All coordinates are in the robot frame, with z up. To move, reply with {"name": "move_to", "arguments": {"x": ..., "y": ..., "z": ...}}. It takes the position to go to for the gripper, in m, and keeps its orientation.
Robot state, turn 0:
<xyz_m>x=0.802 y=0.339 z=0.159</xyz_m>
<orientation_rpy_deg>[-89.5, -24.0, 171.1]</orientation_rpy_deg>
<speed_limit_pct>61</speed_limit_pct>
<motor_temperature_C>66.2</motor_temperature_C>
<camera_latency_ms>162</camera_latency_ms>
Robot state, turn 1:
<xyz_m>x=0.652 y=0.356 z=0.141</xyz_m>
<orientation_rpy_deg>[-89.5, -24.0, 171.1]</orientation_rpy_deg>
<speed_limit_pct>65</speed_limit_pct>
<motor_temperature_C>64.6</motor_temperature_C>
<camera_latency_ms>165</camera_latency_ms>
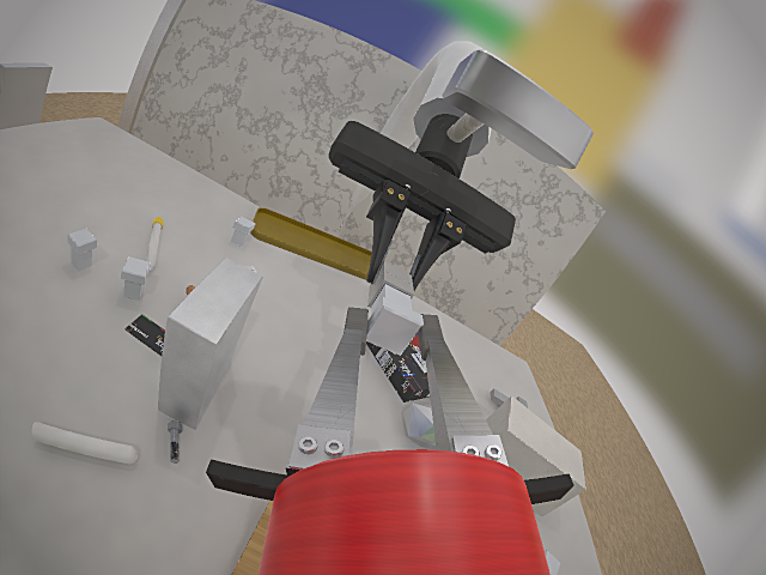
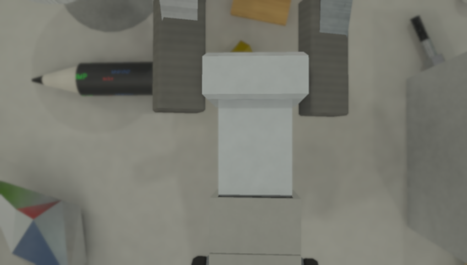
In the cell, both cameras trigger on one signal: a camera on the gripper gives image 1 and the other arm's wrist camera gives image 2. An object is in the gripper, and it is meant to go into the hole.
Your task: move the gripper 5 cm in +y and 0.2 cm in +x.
{"name": "move_to", "arguments": {"x": 0.654, "y": 0.406, "z": 0.141}}

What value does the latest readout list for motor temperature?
64.6 C
